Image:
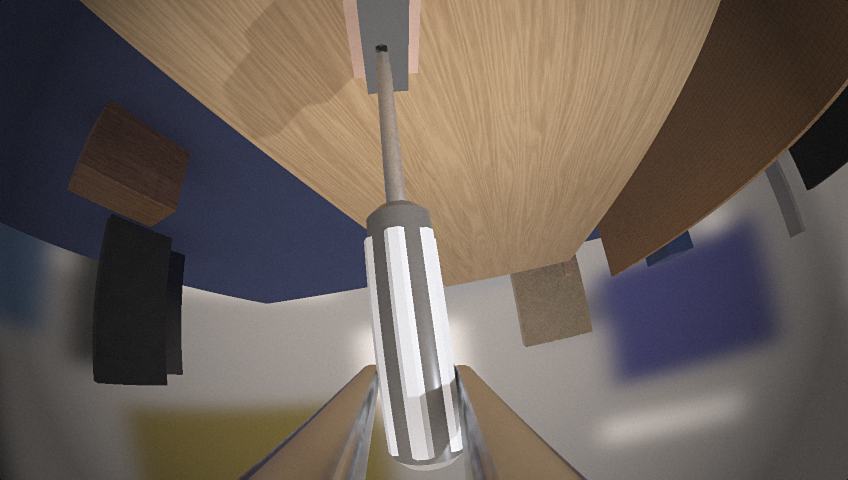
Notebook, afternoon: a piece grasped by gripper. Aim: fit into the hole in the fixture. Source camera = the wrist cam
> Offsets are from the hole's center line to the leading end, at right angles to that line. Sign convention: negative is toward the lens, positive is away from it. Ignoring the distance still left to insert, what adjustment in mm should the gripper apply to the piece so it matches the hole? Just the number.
5
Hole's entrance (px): [381, 49]
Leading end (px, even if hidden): [382, 56]
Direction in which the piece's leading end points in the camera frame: [-0.13, -0.93, 0.33]
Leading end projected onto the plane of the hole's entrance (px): [381, 40]
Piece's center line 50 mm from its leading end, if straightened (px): [389, 132]
